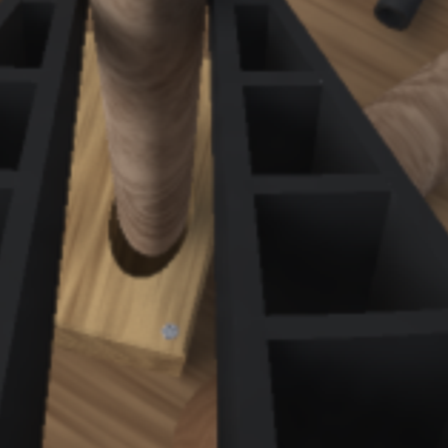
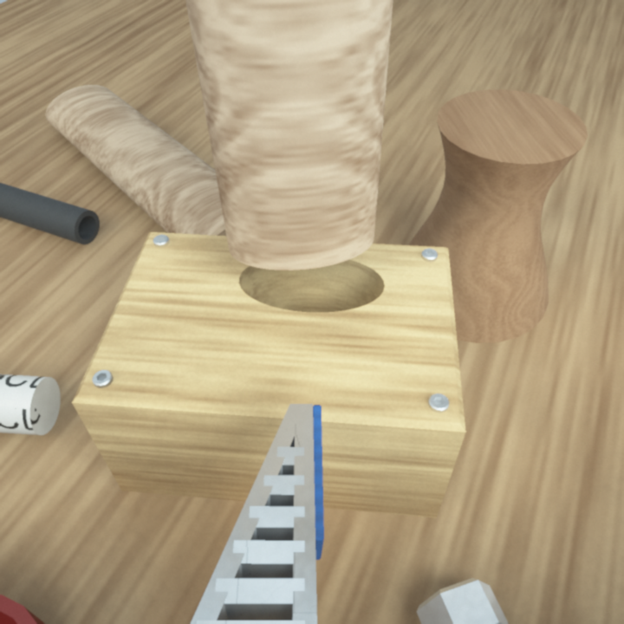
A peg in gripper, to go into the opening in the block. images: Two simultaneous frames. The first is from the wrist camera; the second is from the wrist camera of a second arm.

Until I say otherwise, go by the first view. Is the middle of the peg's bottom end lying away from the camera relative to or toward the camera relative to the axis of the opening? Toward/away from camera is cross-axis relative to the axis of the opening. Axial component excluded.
Away
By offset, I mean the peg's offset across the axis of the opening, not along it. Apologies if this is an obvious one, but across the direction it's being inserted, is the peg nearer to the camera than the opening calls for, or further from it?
further
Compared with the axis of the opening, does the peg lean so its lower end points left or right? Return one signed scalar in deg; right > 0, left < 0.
1.6
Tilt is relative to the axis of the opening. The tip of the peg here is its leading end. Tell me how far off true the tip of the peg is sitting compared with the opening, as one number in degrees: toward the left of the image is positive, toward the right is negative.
-1.6°
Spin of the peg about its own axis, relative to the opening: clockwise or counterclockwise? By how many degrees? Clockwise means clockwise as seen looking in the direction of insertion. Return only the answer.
Counterclockwise, 12.5°
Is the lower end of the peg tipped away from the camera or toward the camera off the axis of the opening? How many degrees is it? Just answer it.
Toward, 0.4°
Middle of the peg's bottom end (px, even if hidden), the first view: (153, 190)
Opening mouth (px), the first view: (152, 211)
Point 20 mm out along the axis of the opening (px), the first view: (153, 189)
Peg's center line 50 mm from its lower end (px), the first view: (151, 116)
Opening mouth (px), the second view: (311, 281)
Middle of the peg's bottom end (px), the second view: (302, 245)
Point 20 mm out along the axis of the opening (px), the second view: (309, 219)
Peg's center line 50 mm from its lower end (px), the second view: (292, 33)
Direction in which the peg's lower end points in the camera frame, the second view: [0.02, 0.66, 0.75]
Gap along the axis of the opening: 12 mm
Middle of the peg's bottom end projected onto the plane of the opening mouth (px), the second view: (303, 282)
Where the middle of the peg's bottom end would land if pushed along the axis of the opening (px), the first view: (152, 204)
